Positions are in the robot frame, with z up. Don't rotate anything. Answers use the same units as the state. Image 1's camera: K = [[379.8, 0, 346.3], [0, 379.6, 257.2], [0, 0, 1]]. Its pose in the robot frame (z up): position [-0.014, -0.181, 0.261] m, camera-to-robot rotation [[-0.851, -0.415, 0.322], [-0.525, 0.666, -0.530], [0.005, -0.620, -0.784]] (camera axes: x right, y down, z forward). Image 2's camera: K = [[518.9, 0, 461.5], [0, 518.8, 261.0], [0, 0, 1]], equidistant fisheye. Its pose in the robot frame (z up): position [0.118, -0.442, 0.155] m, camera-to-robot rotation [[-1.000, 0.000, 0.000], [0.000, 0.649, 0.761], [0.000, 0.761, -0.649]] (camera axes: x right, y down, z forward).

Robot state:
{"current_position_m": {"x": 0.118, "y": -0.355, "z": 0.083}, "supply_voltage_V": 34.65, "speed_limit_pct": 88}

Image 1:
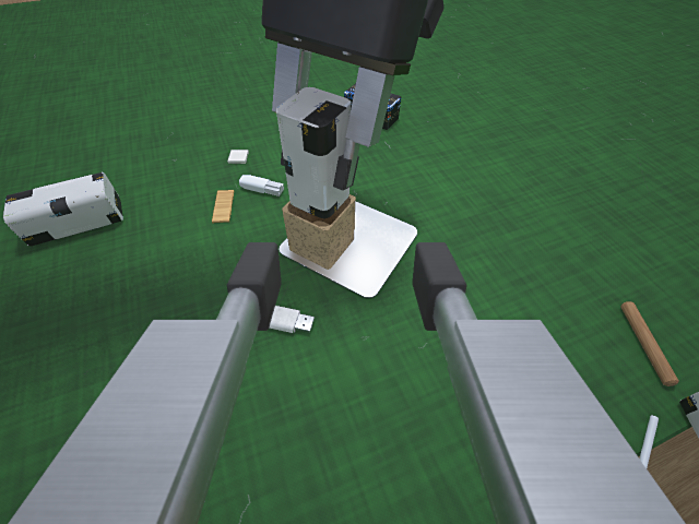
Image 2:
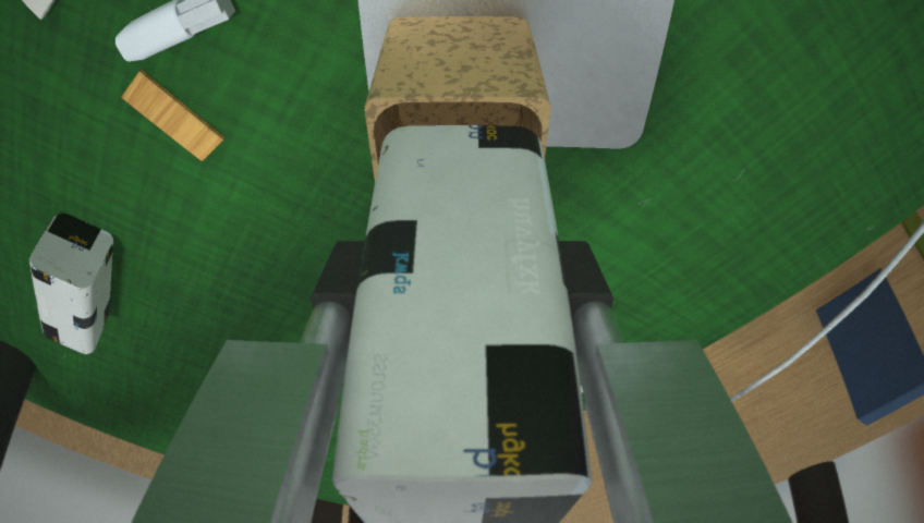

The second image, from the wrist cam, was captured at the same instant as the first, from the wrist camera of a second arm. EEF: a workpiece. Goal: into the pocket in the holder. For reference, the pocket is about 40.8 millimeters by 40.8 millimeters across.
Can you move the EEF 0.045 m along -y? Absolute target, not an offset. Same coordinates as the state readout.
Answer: {"x": 0.118, "y": -0.400, "z": 0.083}
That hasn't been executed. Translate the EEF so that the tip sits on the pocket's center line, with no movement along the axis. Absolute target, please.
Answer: {"x": 0.119, "y": -0.355, "z": 0.083}
